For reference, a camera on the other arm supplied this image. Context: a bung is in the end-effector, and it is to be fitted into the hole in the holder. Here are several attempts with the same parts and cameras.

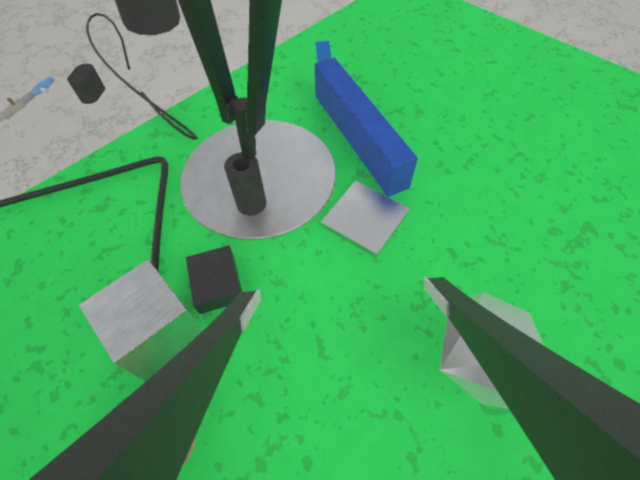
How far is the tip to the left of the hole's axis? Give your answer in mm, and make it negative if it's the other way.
-8
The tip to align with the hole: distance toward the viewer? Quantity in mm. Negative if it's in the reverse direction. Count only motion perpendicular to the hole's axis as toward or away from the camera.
7
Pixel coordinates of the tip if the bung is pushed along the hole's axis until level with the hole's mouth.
(249, 156)

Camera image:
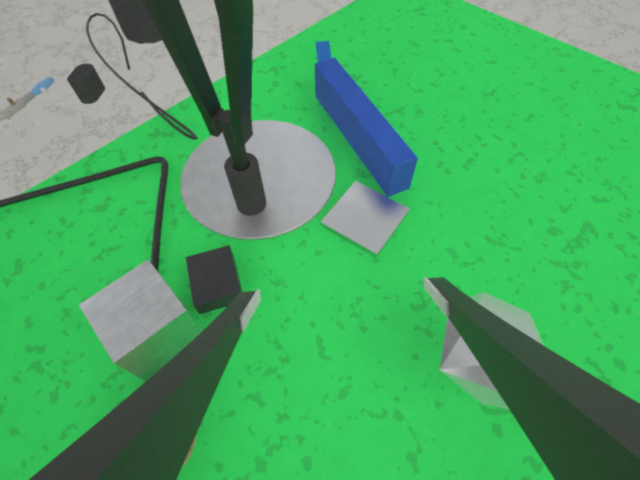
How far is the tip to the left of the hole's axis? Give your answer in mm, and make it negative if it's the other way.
0
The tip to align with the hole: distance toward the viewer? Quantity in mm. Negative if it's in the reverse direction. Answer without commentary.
0
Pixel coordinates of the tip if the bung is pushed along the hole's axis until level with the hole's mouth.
(241, 164)

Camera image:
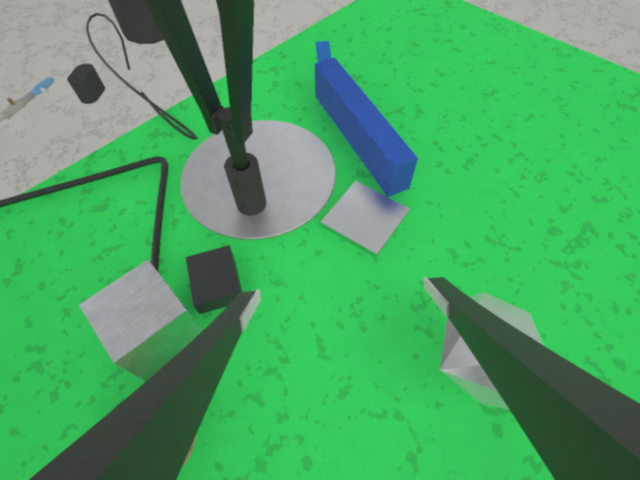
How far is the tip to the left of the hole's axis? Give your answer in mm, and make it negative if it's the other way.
0
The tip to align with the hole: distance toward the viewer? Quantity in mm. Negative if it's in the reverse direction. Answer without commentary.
0
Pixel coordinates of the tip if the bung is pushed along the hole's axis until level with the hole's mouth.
(241, 164)

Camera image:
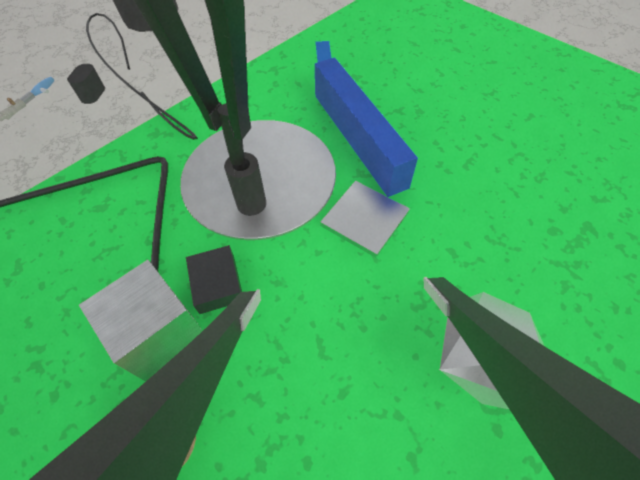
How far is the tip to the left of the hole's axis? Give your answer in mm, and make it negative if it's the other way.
2
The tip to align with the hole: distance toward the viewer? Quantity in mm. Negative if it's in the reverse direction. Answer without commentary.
4
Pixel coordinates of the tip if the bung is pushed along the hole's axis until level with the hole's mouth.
(237, 161)

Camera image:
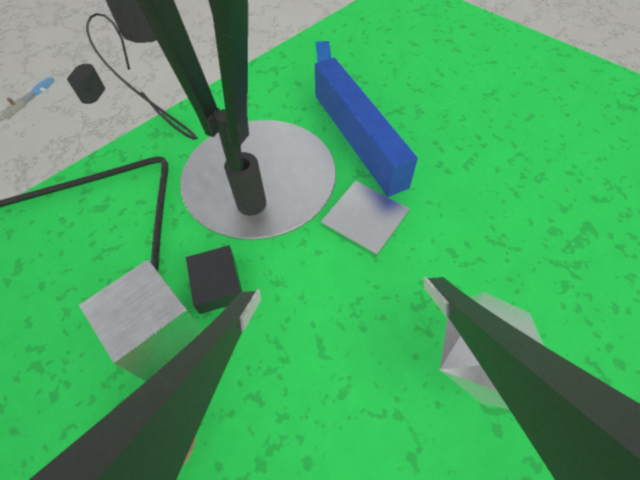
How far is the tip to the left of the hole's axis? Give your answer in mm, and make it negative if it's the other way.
4
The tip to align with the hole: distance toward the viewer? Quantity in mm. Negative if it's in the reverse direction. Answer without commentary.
-5
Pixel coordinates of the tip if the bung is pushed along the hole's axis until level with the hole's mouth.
(236, 170)

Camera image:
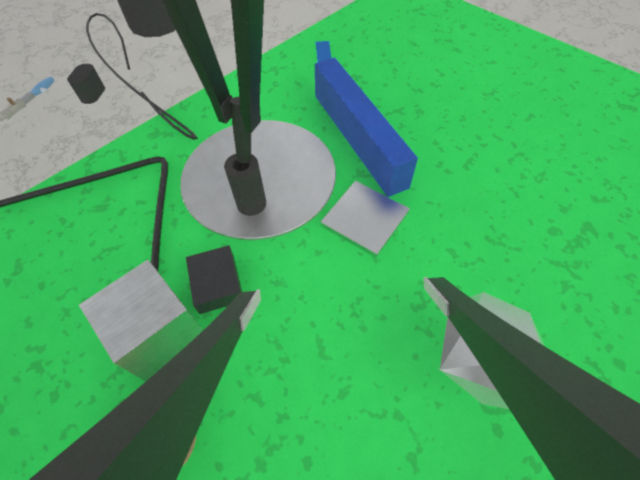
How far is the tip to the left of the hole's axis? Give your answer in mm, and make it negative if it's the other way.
-3
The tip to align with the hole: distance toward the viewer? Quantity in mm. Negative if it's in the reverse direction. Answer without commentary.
2
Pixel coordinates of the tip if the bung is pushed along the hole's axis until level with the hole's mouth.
(244, 161)

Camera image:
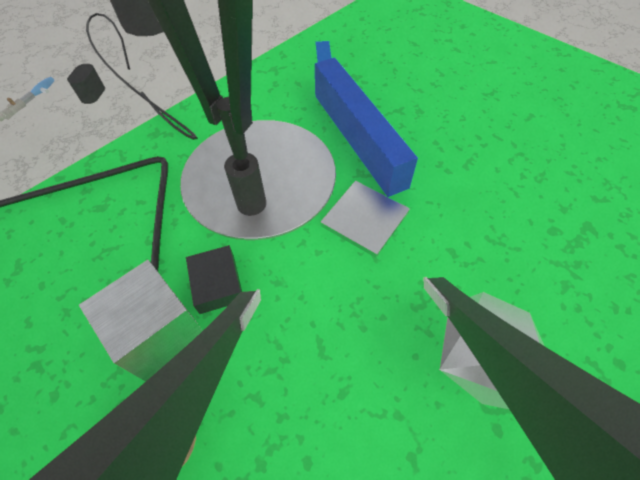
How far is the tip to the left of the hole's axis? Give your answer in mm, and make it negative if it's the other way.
-2
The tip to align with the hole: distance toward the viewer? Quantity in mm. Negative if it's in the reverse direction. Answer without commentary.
1
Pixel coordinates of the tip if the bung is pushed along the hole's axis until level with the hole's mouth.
(242, 162)
